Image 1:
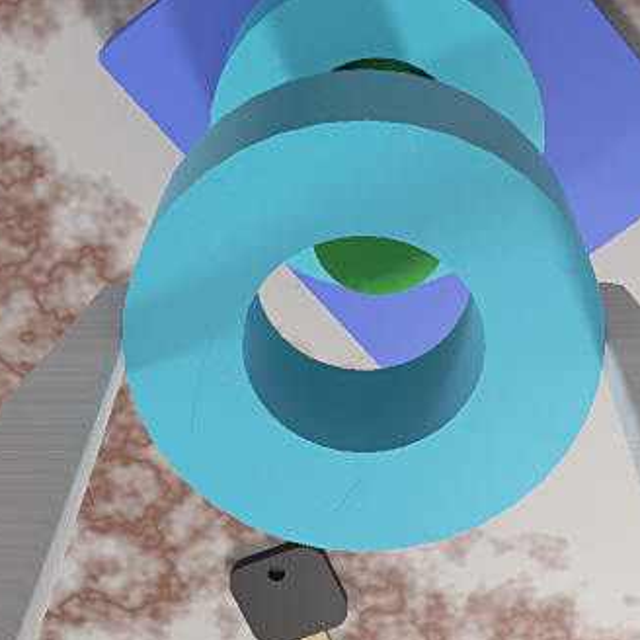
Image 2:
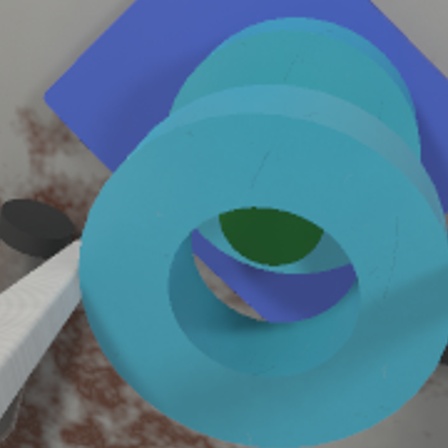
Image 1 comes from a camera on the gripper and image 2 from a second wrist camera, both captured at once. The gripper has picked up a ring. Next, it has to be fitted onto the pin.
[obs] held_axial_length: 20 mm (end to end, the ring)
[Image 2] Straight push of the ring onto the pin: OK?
Yes. It's lined up and straight, so push it straight on.
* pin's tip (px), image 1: (379, 234)
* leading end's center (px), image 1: (364, 273)
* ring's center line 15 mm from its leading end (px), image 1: (363, 326)
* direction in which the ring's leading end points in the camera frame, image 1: [0.00, -0.27, 0.96]
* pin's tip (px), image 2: (271, 217)
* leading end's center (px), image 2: (276, 247)
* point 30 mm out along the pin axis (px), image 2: (250, 282)
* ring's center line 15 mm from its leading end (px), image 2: (266, 282)
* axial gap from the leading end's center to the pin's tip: 14 mm
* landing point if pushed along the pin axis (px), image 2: (284, 220)
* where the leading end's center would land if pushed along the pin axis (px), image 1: (364, 230)
